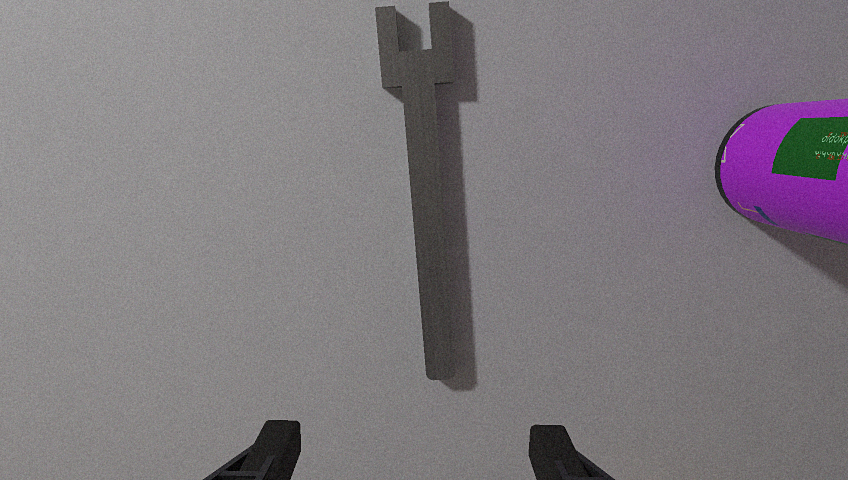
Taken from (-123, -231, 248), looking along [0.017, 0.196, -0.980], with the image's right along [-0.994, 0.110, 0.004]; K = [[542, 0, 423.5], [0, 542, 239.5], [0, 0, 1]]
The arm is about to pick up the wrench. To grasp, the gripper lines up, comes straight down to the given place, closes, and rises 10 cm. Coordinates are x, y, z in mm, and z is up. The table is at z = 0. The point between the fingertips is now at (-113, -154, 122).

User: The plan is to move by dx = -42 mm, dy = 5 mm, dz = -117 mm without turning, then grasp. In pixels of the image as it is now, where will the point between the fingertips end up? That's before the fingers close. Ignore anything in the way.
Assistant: (509, 299)

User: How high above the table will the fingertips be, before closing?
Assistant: 6 mm

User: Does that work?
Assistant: No

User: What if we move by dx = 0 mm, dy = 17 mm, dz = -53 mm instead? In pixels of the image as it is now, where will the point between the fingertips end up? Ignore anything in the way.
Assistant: (422, 399)

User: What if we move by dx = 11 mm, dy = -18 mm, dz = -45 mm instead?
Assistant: (378, 315)

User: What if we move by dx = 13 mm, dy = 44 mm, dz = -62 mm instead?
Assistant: (397, 454)
